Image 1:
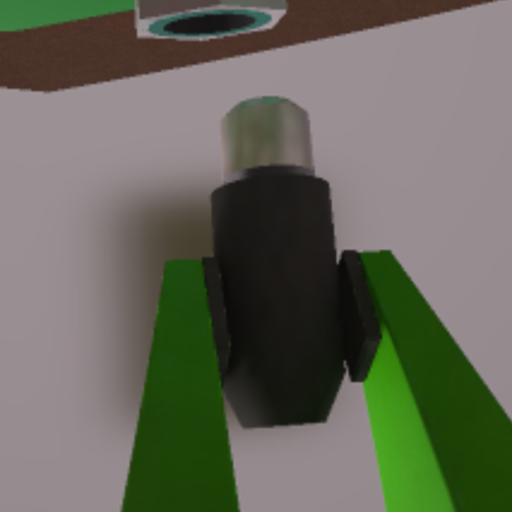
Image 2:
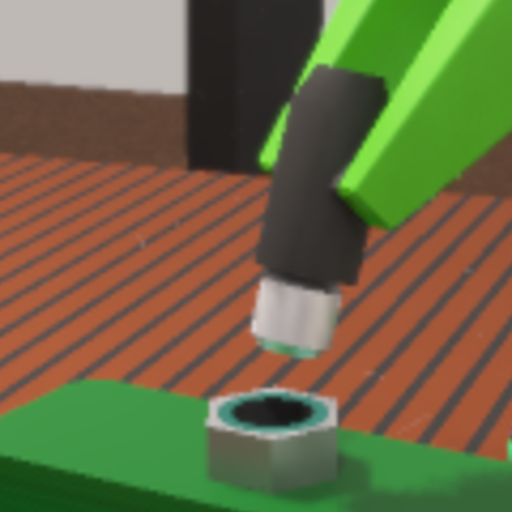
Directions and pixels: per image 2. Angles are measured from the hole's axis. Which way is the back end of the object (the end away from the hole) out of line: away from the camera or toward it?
Away from the camera
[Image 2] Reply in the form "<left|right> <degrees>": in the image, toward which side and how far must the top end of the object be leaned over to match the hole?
left 12
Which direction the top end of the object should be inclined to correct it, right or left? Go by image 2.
It should be inclined to the left.
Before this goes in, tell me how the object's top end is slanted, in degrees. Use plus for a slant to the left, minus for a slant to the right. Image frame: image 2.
-12°
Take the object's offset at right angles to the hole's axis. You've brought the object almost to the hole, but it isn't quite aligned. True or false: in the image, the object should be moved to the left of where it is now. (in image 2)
True
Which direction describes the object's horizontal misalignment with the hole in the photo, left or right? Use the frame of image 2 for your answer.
Right
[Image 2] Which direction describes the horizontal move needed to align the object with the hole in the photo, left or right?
Left
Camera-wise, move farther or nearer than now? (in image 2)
Farther
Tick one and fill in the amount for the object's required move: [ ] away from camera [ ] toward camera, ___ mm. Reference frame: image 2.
Away from camera, 7.4 mm
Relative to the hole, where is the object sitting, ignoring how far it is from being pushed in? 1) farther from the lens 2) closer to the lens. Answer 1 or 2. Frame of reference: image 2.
2
